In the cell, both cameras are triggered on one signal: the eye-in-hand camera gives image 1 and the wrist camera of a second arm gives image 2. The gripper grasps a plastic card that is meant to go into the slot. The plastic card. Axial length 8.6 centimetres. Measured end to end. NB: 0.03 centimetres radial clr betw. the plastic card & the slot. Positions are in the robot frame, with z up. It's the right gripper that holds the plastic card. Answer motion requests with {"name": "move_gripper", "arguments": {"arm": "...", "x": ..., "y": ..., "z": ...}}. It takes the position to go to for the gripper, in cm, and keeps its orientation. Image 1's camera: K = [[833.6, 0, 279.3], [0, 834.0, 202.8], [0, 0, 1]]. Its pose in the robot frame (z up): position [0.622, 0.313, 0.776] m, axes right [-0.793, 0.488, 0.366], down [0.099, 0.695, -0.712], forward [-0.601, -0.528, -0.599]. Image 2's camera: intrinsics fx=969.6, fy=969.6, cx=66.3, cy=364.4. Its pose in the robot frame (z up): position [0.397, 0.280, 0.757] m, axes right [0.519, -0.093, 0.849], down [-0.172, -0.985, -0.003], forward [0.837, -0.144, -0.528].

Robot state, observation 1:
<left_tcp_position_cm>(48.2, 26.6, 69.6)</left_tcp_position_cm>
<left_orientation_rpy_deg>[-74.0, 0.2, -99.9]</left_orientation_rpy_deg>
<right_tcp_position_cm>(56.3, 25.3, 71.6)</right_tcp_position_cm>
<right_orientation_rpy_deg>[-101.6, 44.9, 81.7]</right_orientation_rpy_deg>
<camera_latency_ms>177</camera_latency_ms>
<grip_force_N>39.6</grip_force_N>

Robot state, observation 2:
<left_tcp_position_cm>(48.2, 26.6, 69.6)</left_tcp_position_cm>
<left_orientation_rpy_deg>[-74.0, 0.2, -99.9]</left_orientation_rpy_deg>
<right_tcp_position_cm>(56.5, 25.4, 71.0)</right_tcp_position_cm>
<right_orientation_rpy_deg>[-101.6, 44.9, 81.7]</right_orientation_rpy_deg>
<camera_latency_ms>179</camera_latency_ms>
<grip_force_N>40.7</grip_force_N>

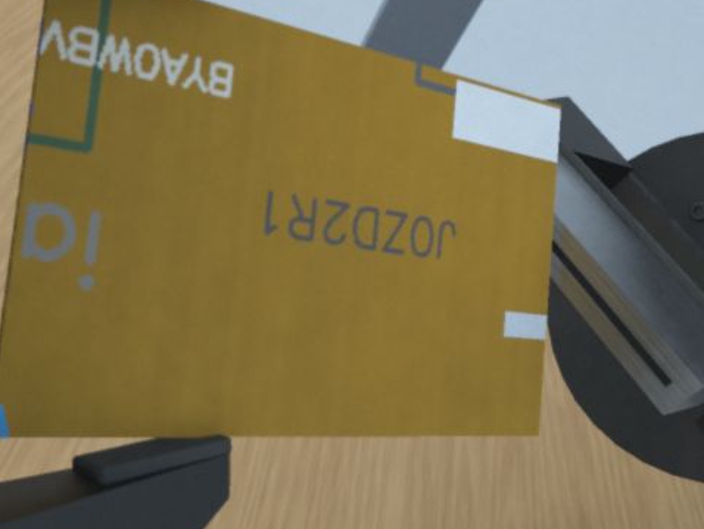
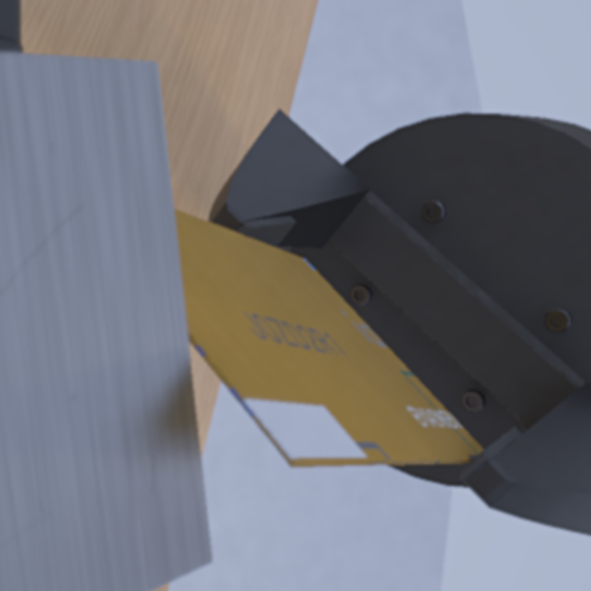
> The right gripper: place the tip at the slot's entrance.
{"name": "move_gripper", "arguments": {"arm": "right", "x": 56.2, "y": 25.2, "z": 71.2}}
